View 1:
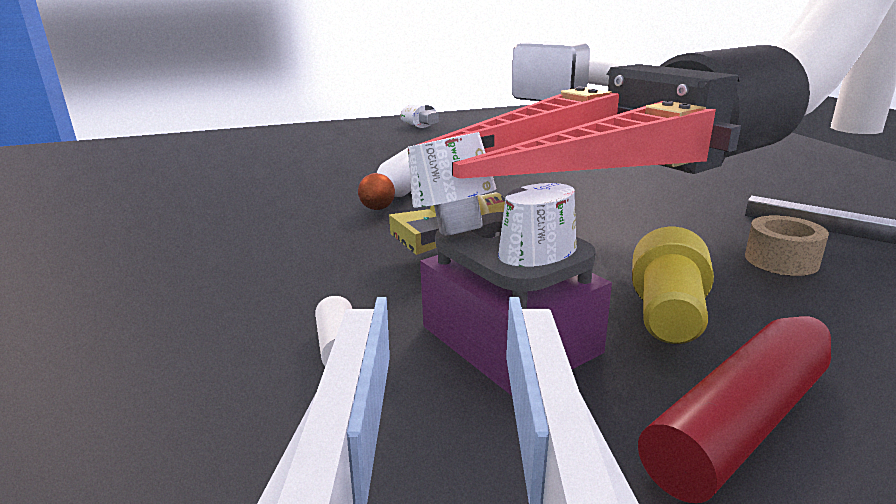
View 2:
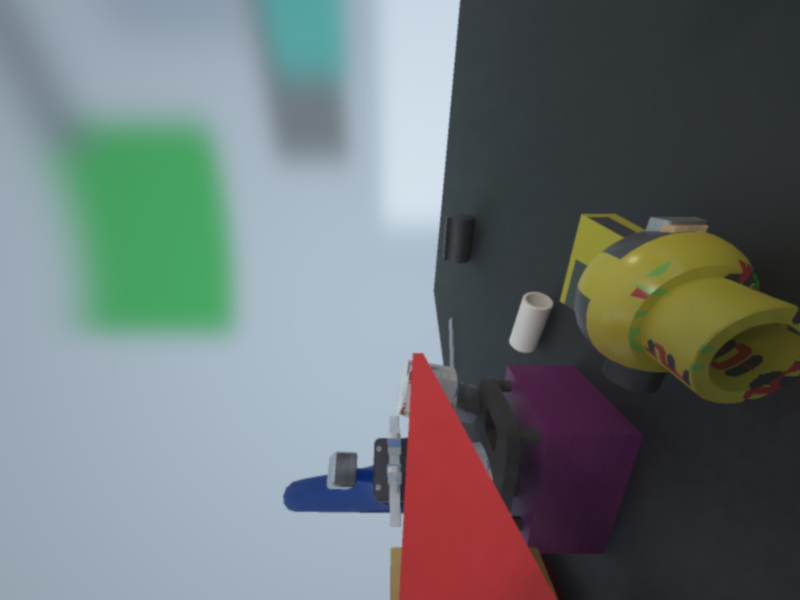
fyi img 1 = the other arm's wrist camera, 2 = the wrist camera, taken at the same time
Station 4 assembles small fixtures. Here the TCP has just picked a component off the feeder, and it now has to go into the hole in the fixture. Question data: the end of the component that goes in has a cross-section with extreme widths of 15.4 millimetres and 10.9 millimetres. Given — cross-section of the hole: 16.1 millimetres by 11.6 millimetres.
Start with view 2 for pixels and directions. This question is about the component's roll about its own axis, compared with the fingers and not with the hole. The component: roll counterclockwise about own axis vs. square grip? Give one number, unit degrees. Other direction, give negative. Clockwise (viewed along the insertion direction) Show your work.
Across its tip, its midline runs from (473, 391) to (475, 419)
Square in the fingers, that would run from (470, 395) to (477, 415)
So it's rolled about 20° clockwise
So: -20
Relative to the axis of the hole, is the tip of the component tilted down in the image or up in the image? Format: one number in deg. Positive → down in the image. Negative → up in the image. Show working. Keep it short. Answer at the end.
Tip at (474, 405)
30 mm back along its center line: (410, 387)
If it were straight, that would be at (407, 404)
The difference has a component of 16.2 px up in the image
At about 2.31 px/mm, that's 16.2 / 2.31 = 7.0 mm
Its back end leans asin(7.0 / 30) = 13° that way, so its tip points down in the image
So: +13
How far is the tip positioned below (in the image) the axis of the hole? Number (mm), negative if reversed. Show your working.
Tip at (474, 405), hole at (490, 429)
Gap along the axis ≈ 3.4 mm
Pushed straight in, it lands at (481, 405)
Its miss has a component of 24.2 px up in the image
Scale that way ≈ 2.46 px/mm
Offset = 24.2 / 2.46 = 9.8 mm
So: -9.8
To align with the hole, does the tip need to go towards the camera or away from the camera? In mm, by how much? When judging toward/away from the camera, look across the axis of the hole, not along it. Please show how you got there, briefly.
View 2: tip at (474, 405), hole at (490, 429)
View 1: tip at (461, 230), hole at (493, 229)
Let g be the gap along the axis, d the offset away from view 2's camera, and s the offset downward in view 2
s ≈ -9.8 mm
In view 2 it looks 6.2 mm out along the axis: 0.97 g + 0.26 d + 0.01 s = 6.2
In view 1 it looks -0.3 mm out along the axis: 0.92 g - 0.38 d - 0.08 s = -0.3
Solving: g = 3.5 mm, d = 11.3 mm
So: towards, 11.3 mm
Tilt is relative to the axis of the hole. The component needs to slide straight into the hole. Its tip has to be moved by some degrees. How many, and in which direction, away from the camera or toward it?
10 degrees, toward the camera.
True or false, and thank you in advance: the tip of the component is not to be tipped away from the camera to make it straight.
True
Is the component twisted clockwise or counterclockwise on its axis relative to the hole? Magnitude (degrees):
clockwise, 21°
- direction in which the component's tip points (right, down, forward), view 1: [0.20, 0.96, 0.19]
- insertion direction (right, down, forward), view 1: [0.02, 0.91, 0.42]
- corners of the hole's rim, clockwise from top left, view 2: (486, 405), (497, 431), (494, 455), (484, 427)
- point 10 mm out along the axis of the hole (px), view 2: (465, 429)
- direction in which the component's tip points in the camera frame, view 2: [0.96, 0.28, 0.07]
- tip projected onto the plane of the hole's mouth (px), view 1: (461, 238)
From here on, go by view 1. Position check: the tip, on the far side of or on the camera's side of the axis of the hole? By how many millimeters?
camera's side, 8.6 mm
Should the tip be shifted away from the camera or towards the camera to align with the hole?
away
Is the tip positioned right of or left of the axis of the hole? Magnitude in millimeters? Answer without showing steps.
left, 12.2 mm
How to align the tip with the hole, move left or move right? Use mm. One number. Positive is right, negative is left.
+12.2
